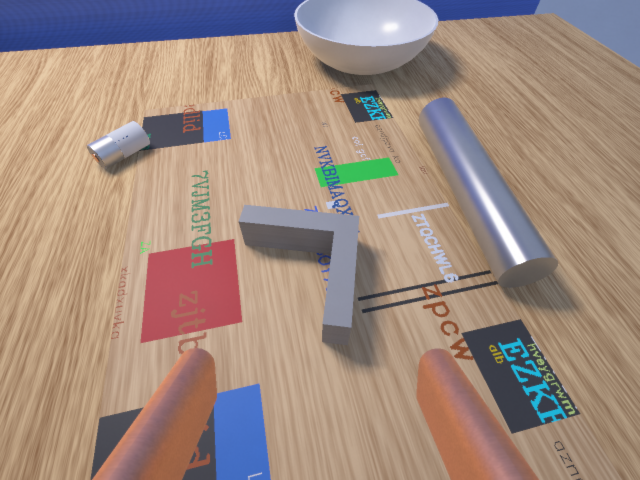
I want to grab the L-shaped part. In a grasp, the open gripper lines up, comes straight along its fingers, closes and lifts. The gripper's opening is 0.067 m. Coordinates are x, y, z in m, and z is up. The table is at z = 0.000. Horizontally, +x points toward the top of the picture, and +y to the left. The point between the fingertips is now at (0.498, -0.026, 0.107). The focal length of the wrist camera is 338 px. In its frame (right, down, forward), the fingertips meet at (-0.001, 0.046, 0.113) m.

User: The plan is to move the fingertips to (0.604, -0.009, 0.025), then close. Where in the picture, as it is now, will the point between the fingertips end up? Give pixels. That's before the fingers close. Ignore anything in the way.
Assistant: (293, 257)

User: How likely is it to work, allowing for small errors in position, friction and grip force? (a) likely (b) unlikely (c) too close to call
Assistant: b
